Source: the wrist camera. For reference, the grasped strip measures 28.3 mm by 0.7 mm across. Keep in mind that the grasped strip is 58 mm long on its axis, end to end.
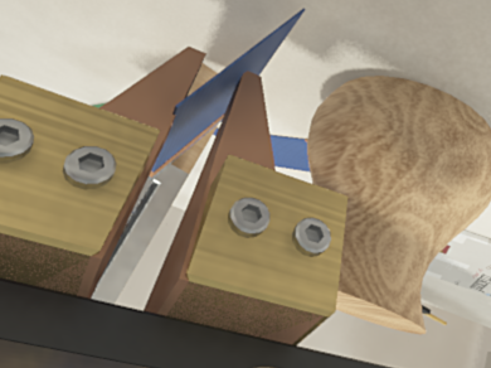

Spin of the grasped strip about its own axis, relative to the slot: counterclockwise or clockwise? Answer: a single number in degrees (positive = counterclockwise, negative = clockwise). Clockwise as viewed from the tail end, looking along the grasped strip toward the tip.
-19
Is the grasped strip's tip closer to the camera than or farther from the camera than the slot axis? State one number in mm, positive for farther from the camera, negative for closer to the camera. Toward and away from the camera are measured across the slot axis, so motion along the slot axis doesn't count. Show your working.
Tip at [195, 141], slot at [122, 238]
Gap along the axis ≈ 4.5 mm
Pushed straight in, it lands at [188, 142]
Its miss has a component of 68.5 px farther from the camera
Scale that way ≈ 4.28 px/mm
Offset = 68.5 / 4.28 = 16.0 mm
=> 16.0
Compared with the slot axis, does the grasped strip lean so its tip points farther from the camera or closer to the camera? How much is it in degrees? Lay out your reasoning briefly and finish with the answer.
Tip at [195, 141]
50 mm back along its center line: [236, 71]
If it were straight, that would be at [303, 114]
The difference has a component of 58.4 px closer to the camera
At about 4.95 px/mm, that's 58.4 / 4.95 = 11.8 mm
Its tail end leans asin(11.8 / 50) = 14° that way, so its tip points farther from the camera
=> Farther, 14°
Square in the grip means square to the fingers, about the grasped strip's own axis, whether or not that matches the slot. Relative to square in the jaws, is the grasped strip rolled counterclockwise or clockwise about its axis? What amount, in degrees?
Clockwise, 26°
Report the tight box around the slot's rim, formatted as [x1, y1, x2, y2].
[80, 180, 159, 302]
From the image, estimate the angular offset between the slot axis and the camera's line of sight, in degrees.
16°
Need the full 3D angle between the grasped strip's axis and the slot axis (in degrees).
17°
